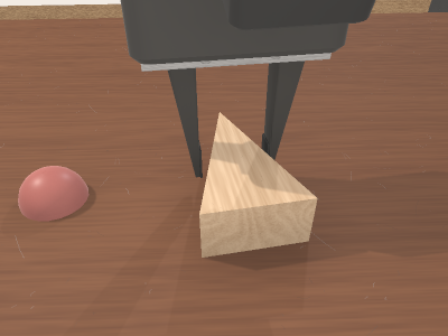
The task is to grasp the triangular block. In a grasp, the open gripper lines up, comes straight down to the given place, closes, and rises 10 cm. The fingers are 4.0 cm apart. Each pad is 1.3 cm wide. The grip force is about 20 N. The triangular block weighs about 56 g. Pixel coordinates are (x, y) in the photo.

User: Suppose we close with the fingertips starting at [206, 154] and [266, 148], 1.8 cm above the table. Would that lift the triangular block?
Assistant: Yes
